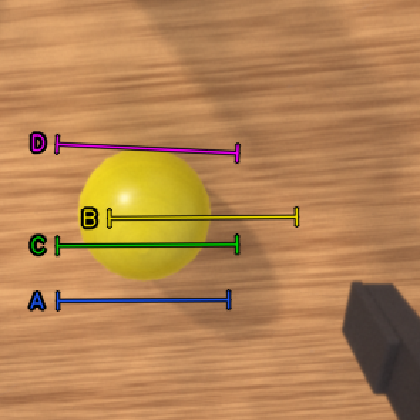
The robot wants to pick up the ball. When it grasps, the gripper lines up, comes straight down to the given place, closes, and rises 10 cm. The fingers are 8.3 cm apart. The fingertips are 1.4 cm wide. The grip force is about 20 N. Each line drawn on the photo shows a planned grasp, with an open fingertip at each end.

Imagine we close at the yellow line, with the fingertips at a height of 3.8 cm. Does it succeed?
No.
